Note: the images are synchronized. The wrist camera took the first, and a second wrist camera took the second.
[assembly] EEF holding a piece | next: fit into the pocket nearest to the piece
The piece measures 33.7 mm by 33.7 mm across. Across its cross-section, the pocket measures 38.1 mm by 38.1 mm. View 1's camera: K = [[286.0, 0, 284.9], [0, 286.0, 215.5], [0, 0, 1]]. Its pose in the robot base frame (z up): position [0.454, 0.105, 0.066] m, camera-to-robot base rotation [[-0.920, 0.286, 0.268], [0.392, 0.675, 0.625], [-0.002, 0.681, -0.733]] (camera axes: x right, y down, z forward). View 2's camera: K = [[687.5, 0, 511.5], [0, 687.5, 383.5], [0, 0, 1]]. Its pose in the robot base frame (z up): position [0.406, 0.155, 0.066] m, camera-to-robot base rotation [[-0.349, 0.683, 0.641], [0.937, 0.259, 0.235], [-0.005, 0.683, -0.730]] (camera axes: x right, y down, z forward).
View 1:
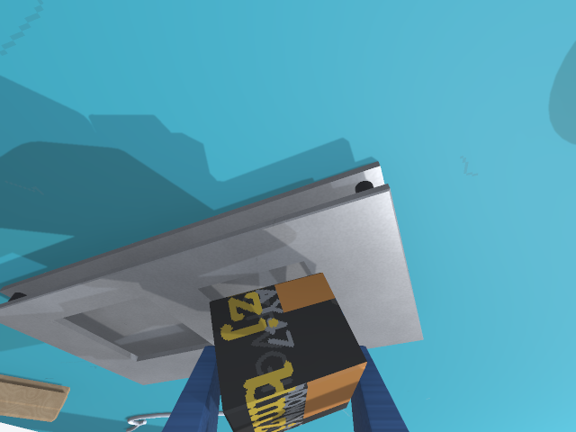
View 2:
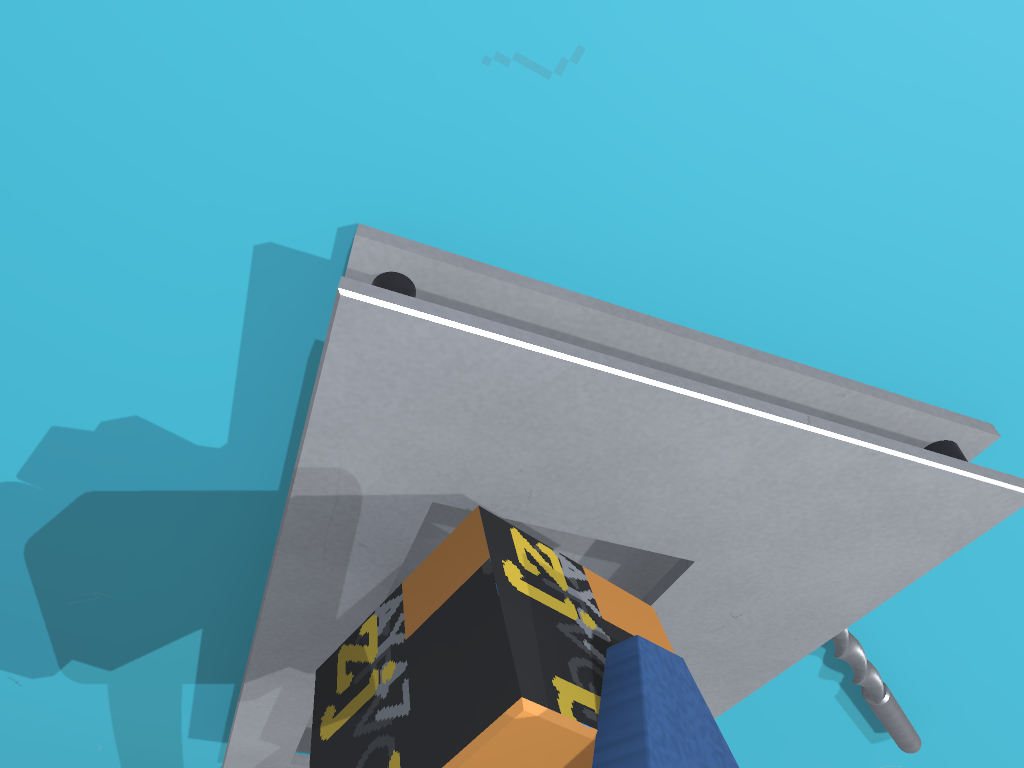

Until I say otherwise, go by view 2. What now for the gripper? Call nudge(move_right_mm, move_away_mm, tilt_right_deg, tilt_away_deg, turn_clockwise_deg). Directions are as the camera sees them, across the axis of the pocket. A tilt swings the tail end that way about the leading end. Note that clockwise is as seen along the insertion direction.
nudge(4.3, 3.2, -11, 14, -23)
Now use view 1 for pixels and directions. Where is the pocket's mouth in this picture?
(272, 304)
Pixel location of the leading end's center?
(270, 314)
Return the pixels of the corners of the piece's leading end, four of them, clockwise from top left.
(211, 300), (319, 272), (313, 325), (227, 351)
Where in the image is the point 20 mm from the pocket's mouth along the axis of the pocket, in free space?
(270, 363)
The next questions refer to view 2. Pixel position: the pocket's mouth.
(519, 601)
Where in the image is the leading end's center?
(489, 634)
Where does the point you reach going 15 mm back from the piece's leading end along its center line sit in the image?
(509, 732)
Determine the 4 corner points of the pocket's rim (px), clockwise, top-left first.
(432, 502), (695, 561), (582, 674), (367, 636)
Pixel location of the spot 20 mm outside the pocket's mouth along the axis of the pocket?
(519, 743)
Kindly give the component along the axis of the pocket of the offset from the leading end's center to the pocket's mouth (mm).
7 mm
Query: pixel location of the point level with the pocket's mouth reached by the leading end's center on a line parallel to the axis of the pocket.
(491, 590)
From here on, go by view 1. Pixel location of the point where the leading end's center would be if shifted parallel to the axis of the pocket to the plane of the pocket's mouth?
(270, 296)
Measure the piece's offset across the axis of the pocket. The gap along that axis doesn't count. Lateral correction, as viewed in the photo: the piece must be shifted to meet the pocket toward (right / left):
Right
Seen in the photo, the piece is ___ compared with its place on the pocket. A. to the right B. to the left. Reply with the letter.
B
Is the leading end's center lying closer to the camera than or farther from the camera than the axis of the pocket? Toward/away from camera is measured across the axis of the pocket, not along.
Closer
